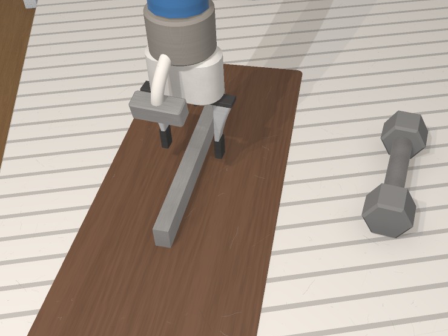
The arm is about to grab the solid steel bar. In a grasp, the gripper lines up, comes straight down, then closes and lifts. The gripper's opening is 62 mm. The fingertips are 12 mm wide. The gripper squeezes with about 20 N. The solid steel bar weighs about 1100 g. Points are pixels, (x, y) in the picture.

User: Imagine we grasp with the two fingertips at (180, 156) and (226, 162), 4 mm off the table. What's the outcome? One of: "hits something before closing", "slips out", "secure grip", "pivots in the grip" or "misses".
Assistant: secure grip
